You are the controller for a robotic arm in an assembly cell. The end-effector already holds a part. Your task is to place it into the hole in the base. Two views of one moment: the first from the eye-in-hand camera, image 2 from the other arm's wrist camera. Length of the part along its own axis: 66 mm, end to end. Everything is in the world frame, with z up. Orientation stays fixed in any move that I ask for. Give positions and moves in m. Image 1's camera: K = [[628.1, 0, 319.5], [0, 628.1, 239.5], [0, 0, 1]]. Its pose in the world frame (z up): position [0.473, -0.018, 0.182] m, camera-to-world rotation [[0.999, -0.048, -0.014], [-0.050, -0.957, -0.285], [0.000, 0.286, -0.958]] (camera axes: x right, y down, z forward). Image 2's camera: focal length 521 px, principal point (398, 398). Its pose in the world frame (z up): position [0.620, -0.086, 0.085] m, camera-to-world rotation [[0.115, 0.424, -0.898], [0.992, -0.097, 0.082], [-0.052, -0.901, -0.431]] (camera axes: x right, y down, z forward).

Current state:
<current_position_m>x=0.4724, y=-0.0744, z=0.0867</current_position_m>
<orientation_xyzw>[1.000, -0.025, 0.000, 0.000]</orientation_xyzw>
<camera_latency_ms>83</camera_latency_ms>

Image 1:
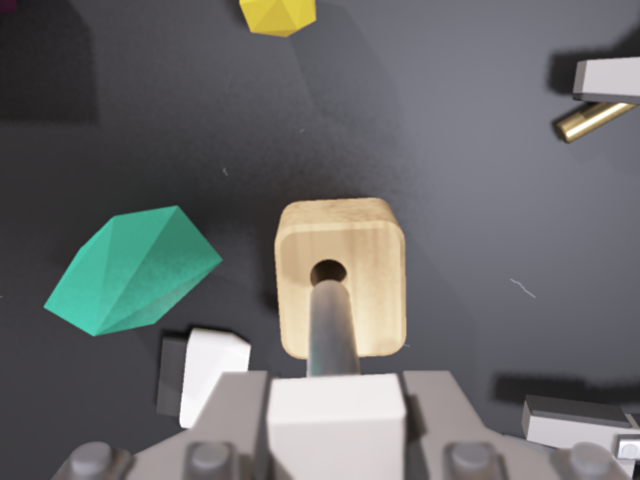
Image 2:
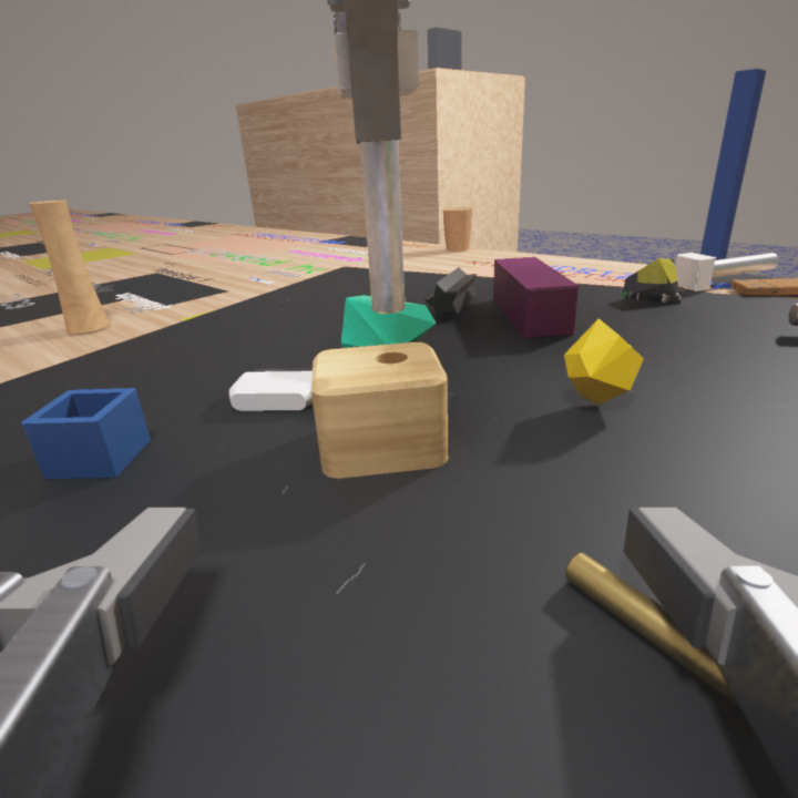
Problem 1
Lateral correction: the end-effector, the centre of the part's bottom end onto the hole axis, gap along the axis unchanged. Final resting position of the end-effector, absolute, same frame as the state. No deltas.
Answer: x=0.4724, y=-0.0744, z=0.0867
